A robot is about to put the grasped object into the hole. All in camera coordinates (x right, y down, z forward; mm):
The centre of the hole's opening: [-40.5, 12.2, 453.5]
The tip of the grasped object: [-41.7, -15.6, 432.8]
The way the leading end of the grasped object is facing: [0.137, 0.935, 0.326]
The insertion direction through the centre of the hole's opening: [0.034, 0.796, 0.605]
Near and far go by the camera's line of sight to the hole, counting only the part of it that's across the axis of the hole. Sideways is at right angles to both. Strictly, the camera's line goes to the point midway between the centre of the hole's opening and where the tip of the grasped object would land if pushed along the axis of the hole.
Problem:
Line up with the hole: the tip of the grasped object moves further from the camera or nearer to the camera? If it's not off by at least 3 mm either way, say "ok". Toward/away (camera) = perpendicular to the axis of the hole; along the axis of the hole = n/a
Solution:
ok

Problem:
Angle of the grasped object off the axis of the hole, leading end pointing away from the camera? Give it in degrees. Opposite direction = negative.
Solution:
-19

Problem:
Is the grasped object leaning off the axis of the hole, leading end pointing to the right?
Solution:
yes
